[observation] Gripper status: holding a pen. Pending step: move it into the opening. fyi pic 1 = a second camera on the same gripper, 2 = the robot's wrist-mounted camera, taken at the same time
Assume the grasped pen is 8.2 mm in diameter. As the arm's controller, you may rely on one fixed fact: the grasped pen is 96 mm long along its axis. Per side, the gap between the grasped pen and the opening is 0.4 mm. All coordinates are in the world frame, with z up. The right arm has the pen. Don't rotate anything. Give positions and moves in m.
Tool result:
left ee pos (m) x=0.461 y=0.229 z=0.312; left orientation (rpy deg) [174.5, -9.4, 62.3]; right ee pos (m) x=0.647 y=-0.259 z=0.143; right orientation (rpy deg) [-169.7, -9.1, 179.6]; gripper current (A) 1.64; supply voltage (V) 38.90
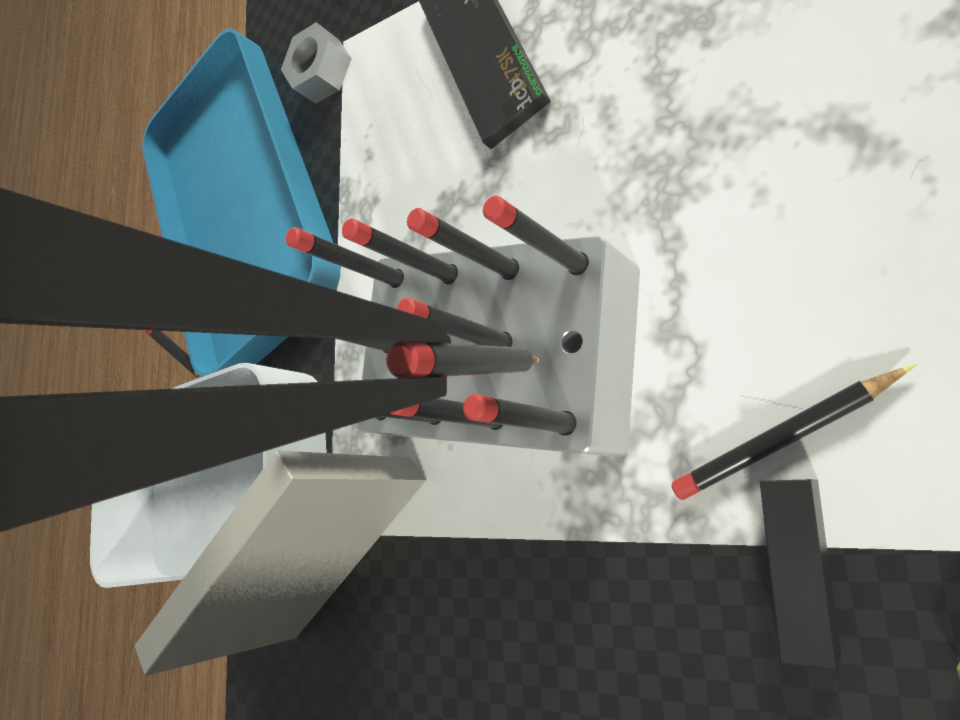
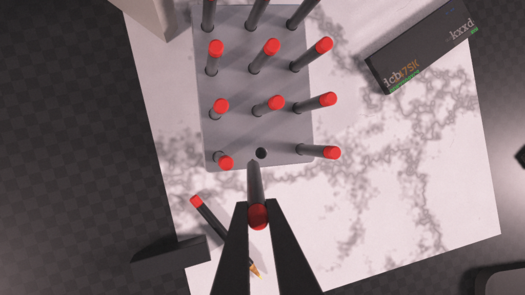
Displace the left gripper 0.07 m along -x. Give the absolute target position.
x=0.391 y=0.229 z=0.312
